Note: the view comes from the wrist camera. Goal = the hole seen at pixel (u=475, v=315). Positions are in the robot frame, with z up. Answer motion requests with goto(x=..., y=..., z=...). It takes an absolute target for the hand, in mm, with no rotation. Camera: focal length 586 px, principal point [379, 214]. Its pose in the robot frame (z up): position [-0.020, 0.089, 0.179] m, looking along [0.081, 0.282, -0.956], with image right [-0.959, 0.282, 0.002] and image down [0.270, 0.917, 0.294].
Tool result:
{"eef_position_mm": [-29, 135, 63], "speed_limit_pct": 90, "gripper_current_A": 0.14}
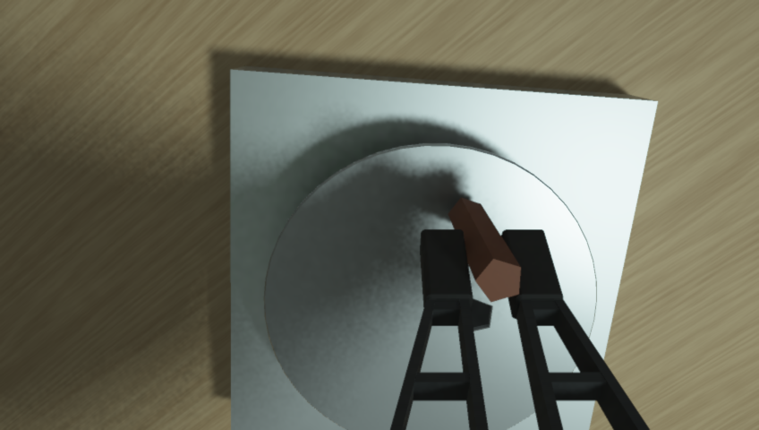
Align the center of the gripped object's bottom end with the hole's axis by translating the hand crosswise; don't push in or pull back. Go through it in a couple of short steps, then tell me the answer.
Now at [-29, 135, 63]
Move by [4, 30, 0]
x: -29 + 4 = -25
y: 135 + 30 = 165
z: 63 + 0 = 63
Final answer: goto(x=-25, y=165, z=63)
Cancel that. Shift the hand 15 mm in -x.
goto(x=-44, y=135, z=63)
